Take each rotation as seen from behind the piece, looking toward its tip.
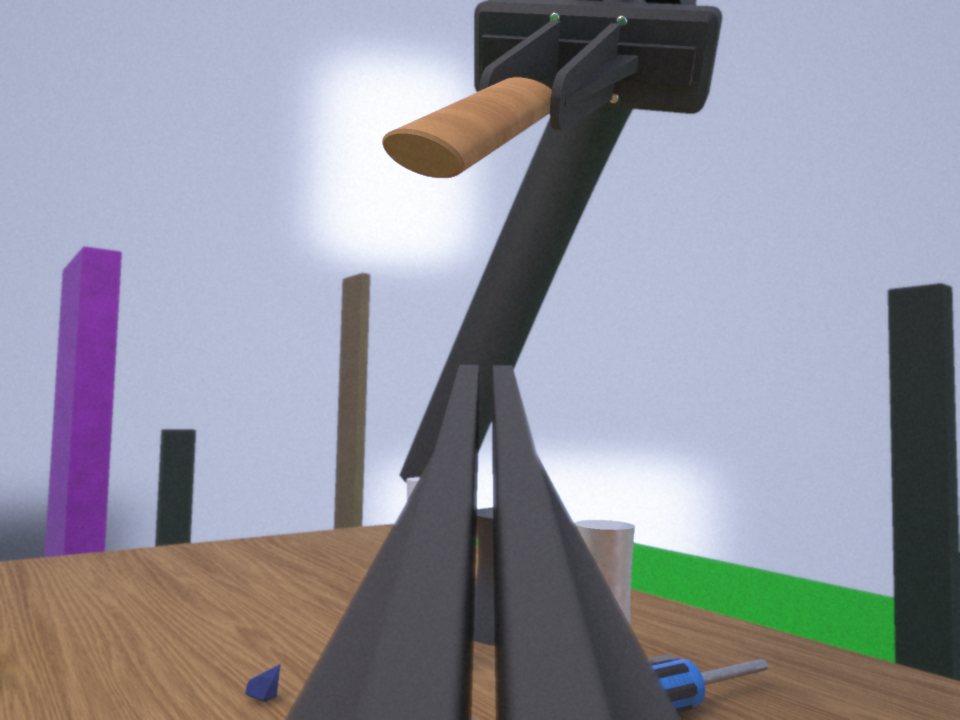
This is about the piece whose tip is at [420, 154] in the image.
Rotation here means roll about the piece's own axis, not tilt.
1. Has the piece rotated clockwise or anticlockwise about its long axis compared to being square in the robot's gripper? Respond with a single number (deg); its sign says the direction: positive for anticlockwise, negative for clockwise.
11
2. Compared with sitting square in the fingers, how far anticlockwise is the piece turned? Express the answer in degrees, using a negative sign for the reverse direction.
11
